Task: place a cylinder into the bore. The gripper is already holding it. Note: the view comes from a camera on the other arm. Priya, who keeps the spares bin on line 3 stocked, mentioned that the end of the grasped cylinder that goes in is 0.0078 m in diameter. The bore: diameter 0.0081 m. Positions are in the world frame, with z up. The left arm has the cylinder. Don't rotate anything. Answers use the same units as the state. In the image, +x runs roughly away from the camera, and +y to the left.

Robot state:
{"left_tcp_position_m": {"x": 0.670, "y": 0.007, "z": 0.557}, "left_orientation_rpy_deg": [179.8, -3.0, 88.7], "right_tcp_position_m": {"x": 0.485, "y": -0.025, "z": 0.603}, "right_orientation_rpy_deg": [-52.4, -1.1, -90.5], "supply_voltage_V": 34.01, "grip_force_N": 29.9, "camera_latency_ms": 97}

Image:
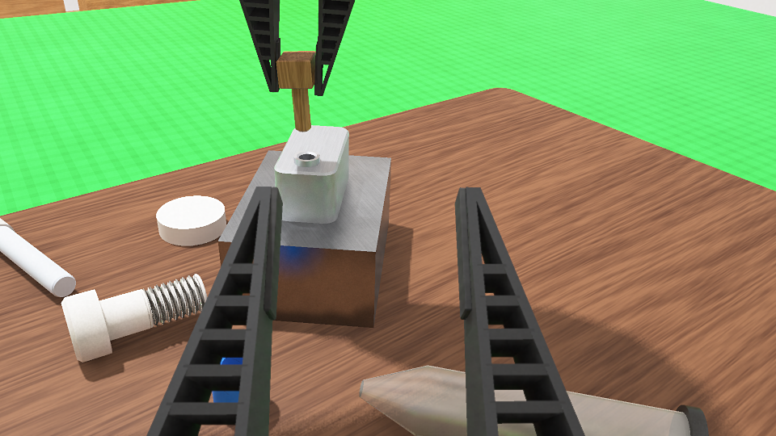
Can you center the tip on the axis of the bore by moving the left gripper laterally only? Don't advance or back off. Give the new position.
{"x": 0.670, "y": 0.006, "z": 0.557}
